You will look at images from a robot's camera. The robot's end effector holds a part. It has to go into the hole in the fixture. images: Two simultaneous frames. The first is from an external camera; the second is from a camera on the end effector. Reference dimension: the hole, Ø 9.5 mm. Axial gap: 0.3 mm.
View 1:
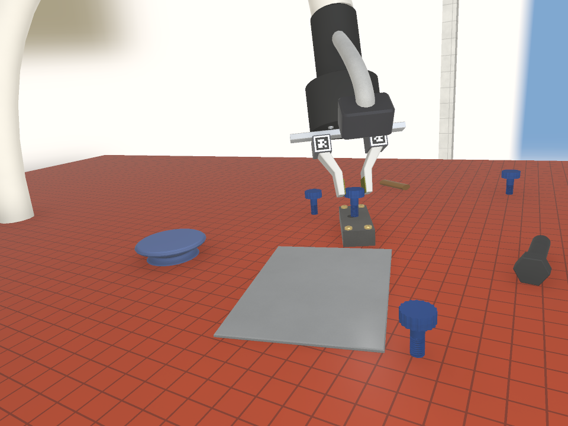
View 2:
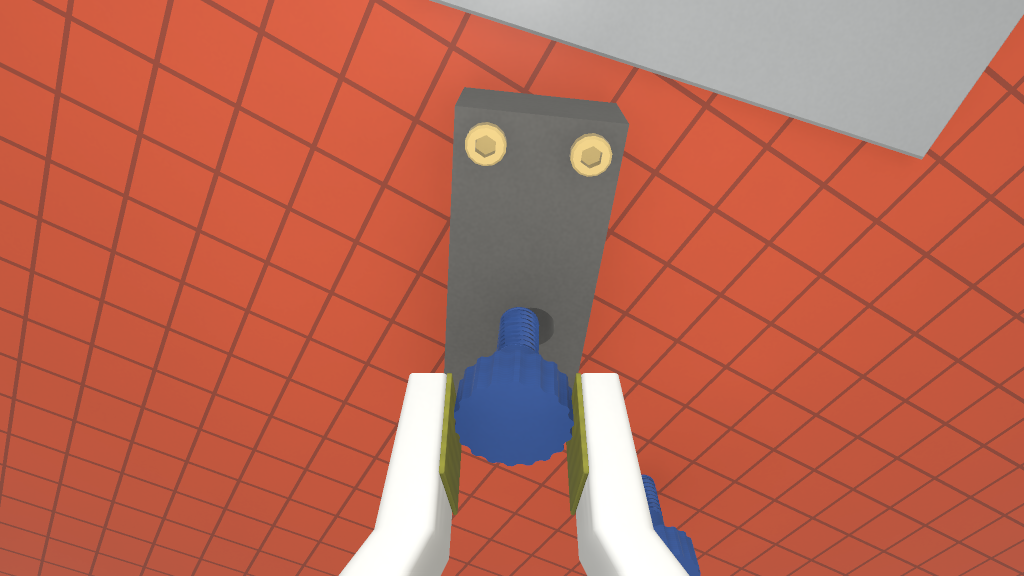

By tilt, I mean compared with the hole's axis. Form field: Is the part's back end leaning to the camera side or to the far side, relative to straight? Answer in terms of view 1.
The back end leans 2° to the far side.
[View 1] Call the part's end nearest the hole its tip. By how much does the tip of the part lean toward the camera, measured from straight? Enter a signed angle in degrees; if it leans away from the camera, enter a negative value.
2°
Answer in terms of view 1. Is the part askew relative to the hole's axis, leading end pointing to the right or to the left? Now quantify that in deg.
Left, 1°
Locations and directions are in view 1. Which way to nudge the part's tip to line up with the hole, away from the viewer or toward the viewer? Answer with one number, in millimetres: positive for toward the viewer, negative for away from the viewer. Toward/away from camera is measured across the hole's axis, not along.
-1.0
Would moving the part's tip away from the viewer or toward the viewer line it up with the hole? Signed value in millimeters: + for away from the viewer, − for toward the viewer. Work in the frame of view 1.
1.0
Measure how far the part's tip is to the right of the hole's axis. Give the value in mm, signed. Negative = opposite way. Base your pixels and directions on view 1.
2.6
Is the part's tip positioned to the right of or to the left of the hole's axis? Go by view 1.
Right
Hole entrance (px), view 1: x=351, y=216
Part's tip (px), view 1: x=354, y=216
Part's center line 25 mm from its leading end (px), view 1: x=354, y=191
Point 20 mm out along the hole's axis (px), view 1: x=351, y=196
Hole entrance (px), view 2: x=531, y=327
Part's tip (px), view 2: x=519, y=322
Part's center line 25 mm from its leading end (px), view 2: x=513, y=415
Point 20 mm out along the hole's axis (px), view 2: x=532, y=395
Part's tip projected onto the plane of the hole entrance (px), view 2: x=519, y=321
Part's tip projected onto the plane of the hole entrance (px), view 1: x=354, y=216
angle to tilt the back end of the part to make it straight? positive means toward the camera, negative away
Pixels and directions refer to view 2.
+2°
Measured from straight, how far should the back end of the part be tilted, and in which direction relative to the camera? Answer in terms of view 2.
2°, toward the camera
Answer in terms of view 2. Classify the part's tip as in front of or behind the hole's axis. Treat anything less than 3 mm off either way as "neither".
neither
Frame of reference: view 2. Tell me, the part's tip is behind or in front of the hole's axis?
In front
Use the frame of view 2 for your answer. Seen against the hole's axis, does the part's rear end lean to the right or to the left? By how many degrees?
Left, 1°
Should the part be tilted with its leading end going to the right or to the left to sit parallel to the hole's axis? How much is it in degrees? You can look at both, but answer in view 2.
Left, 1°
